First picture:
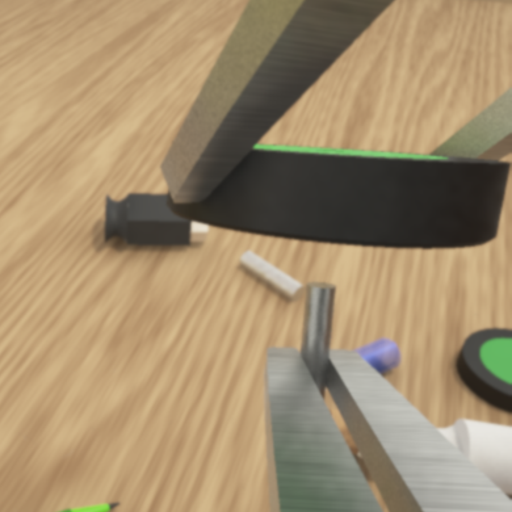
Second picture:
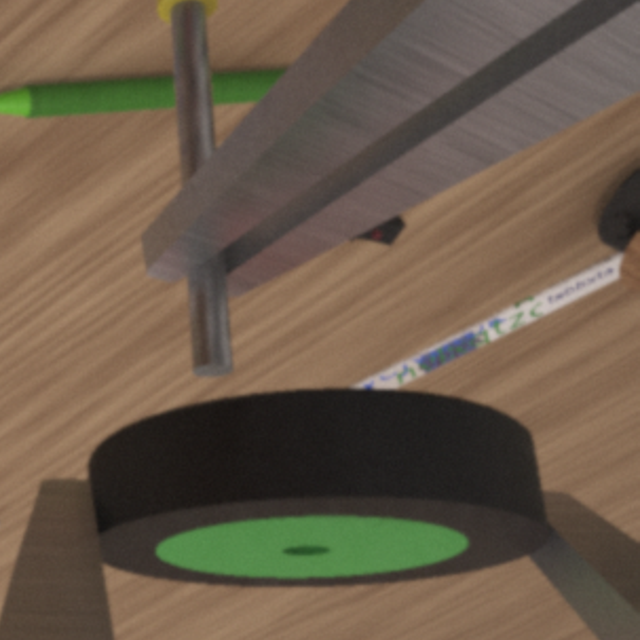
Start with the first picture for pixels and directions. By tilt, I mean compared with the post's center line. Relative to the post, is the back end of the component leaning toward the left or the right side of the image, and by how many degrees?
Toward the right side, 2.2 degrees
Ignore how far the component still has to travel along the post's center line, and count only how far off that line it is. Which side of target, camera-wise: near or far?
Near.
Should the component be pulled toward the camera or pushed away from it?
pushed
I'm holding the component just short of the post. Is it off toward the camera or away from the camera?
It's off toward the camera.
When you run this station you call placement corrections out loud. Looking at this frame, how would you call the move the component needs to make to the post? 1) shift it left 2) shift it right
2
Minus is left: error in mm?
-1.2 mm
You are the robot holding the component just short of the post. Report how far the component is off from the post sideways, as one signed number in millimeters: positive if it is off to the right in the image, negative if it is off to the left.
-1.2 mm
